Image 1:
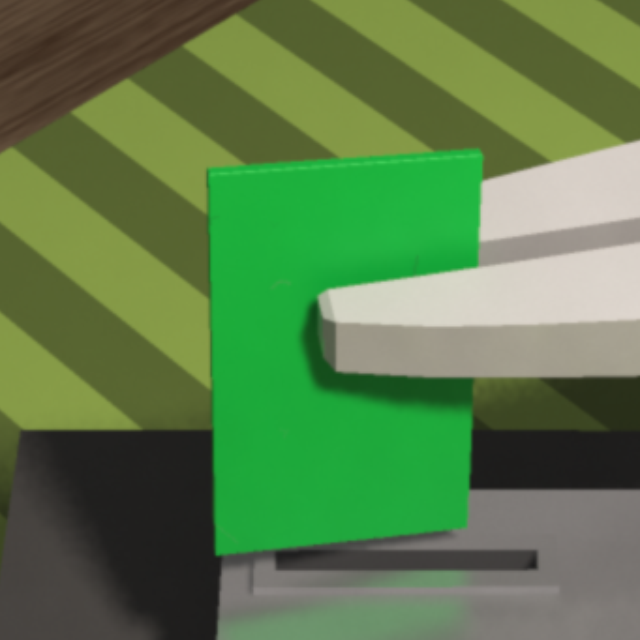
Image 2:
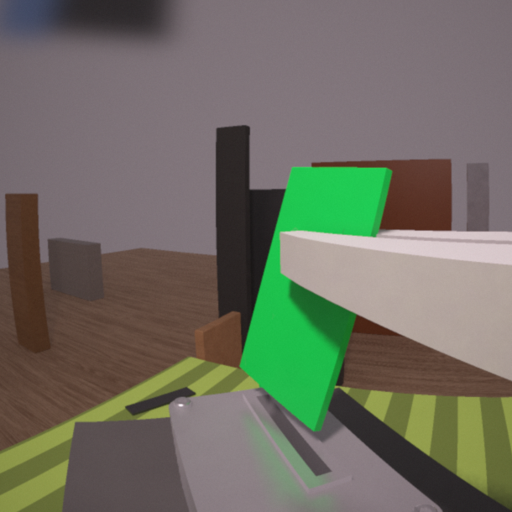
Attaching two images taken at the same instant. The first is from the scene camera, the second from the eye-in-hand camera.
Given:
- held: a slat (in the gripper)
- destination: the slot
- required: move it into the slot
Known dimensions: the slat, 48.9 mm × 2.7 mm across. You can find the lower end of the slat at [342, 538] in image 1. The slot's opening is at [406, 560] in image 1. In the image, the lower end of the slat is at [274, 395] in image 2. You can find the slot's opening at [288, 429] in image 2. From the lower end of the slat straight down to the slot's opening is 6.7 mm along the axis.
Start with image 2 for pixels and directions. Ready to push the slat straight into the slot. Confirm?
No. Swing the slat's back end 15° left and 5° toward the camera, pivoting on its tip. Roll it 11° clockwise, as seen from its back end. Shift the slat 4 mm right and 12 mm toward the camera. Then slide it straight in.
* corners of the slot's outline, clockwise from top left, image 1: [275, 550], [537, 549], [538, 570], [274, 570]
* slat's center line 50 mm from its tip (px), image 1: [344, 315]
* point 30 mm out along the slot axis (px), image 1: [408, 461]
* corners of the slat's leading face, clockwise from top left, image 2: [239, 366], [245, 367], [320, 430], [313, 431]
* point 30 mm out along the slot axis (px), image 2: [287, 349]
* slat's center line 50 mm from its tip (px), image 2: [311, 260]
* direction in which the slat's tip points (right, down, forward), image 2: [-0.25, 0.96, -0.11]
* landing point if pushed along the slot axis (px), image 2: [274, 411]
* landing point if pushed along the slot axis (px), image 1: [342, 559]
